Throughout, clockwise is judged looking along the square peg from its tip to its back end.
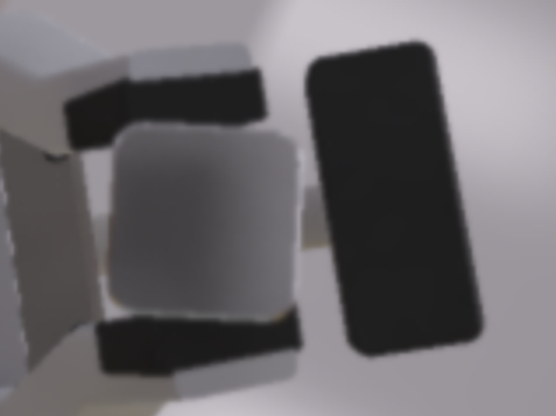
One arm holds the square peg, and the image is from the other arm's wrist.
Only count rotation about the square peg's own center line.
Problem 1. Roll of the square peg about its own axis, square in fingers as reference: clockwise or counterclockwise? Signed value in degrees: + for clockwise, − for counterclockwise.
+11.2
